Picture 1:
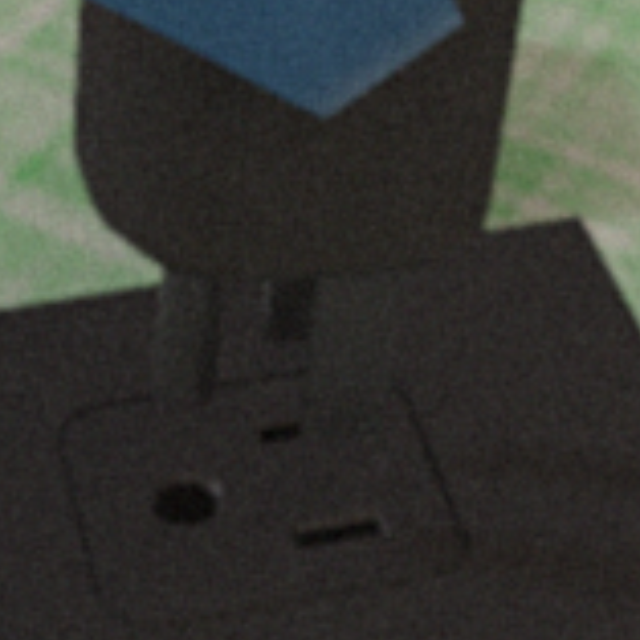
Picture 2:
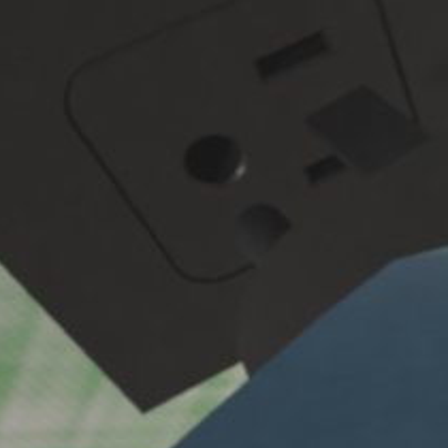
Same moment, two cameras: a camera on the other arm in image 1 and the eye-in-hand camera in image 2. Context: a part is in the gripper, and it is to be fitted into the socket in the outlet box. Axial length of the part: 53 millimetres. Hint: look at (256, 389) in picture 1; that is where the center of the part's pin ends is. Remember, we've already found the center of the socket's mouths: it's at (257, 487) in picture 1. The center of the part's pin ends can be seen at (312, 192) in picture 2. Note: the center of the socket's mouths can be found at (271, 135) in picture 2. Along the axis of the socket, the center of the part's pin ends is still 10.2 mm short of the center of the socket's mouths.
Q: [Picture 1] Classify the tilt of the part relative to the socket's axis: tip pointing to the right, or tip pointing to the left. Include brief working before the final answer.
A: Tip at (256, 389)
20 mm back along its center line: (279, 168)
If it were straight, that would be at (249, 178)
The difference has a component of 30.0 px to the right
At about 13.68 px/mm, that's 30.0 / 13.68 = 2.2 mm
Its rear end leans asin(2.2 / 20) = 6° that way, so its tip points to the left
Answer: Left
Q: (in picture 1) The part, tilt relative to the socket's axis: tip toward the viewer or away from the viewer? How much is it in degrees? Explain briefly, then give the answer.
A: If it were straight, the part would be seen about 50° from end-on
It's seen about 54° from end-on
Its rear end leans 54 - 50 = 4° away from the viewer, so its tip points toward the viewer
Answer: Toward, 4°
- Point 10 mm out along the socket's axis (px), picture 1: (254, 392)
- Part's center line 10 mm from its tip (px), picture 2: (367, 244)
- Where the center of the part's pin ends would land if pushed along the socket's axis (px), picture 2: (272, 134)
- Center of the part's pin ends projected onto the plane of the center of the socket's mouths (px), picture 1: (259, 487)
